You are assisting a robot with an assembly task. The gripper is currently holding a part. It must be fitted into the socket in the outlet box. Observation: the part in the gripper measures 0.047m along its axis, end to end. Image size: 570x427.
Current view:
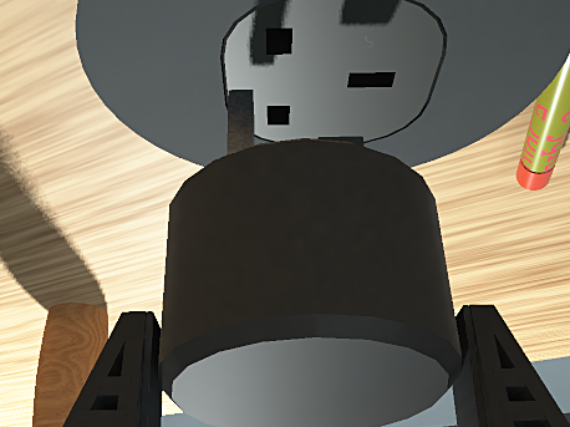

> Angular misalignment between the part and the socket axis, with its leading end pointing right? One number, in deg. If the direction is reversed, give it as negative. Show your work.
Leading end at x=297, y=142
30 mm back along its center line: x=304, y=291
If it were straight, that would be at x=303, y=301
The difference has a component of 1.9 px right
At about 6.27 px/mm, that's 1.9 / 6.27 = 0.3 mm
Its rear end leans asin(0.3 / 30) = 1° that way, so its leading end points left
Answer: -1
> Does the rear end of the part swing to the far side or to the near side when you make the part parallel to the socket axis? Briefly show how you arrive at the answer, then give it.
Leading end at x=297, y=142
30 mm back along its center line: x=304, y=291
If it were straight, that would be at x=303, y=301
The difference has a component of 8.5 px to the near side
At about 2.12 px/mm, that's 8.5 / 2.12 = 4.0 mm
Its rear end leans asin(4.0 / 30) = 8° that way, so its leading end points to the far side
Answer: far side
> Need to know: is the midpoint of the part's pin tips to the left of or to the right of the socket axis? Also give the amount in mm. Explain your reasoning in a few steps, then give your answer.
Leading end at x=297, y=142, socket at x=330, y=80
Gap along the axis ≈ 12.2 mm
Pushed straight in, it lands at x=295, y=86
Its miss has a component of 35.4 px left
Scale that way ≈ 5.42 px/mm
Offset = 35.4 / 5.42 = 6.5 mm
Answer: 6.5 mm left
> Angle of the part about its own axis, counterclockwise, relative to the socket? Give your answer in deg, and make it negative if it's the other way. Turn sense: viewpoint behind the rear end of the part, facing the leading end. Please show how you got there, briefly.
Across its leading end, its midline runs from x=233, y=144 to x=361, y=141
Matched to the socket, that would run from x=233, y=143 to x=361, y=141
So it's rolled about 0°
Answer: 0
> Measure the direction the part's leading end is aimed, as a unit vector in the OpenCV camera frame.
[-0.02, -0.85, 0.52]
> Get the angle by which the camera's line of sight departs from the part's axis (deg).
50
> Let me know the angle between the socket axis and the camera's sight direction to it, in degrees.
53
